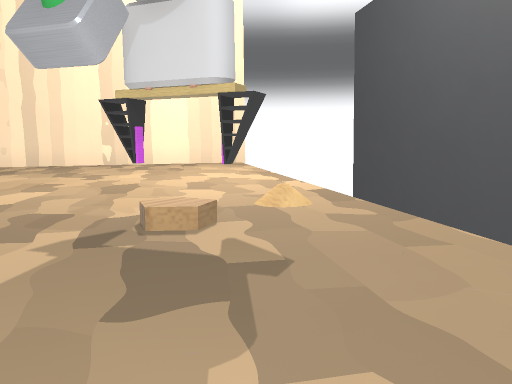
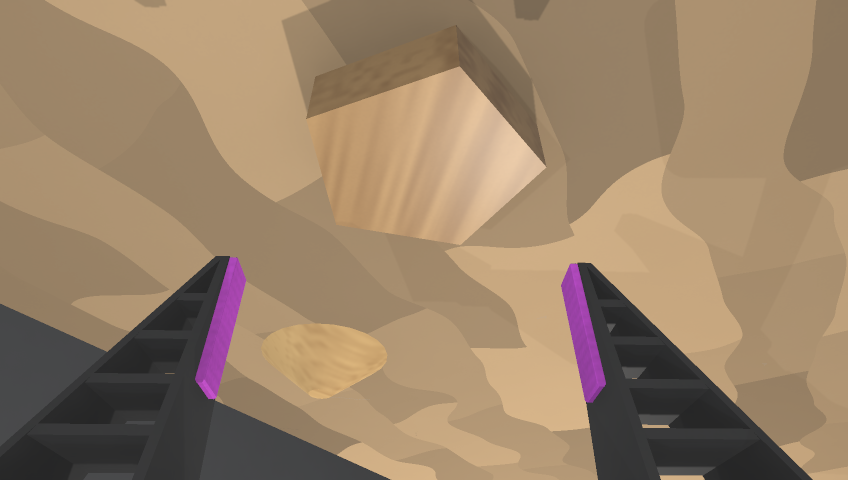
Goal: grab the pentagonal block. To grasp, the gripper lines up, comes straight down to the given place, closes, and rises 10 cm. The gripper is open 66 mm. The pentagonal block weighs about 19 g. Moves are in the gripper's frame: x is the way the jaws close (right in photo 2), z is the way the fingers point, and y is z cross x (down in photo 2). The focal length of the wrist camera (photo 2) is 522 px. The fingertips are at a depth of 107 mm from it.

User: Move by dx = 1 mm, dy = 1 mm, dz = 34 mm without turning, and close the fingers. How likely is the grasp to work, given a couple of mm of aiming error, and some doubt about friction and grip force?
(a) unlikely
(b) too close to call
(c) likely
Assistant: c

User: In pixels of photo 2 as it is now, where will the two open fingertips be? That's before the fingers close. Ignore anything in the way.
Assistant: [276, 157] and [542, 163]
